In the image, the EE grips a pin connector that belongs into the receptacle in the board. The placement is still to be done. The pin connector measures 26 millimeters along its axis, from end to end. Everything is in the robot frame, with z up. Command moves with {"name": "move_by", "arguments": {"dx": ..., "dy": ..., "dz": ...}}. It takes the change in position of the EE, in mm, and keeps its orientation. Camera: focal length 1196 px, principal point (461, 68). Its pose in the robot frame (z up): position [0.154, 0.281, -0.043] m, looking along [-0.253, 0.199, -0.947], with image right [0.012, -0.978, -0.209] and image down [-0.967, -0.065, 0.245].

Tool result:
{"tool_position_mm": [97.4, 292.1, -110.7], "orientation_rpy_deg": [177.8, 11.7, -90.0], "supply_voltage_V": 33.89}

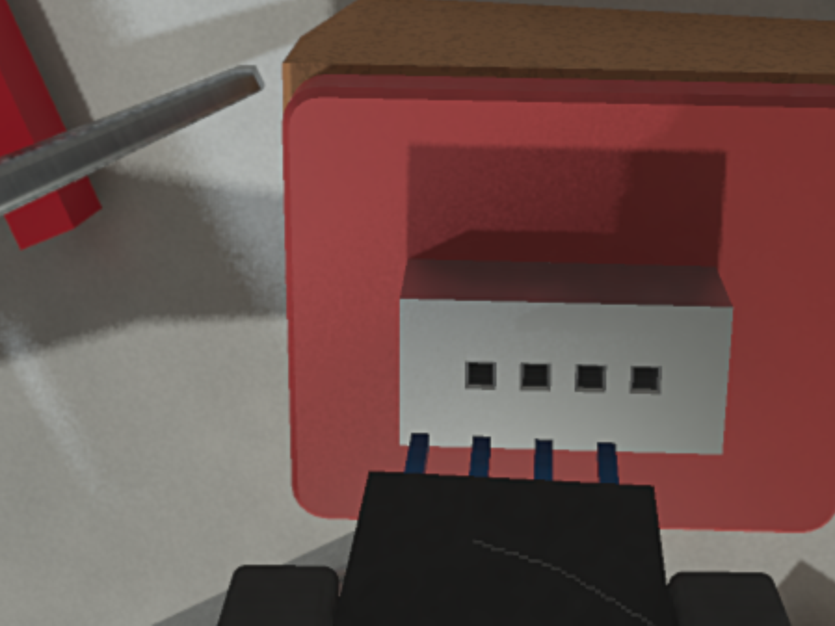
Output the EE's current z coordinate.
-110.7 mm
